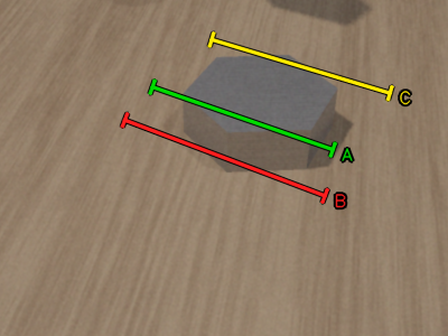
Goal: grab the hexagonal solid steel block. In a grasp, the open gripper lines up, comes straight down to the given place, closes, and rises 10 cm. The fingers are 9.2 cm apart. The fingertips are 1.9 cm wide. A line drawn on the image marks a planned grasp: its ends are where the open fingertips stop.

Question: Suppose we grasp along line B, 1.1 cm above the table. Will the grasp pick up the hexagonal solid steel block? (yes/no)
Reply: no
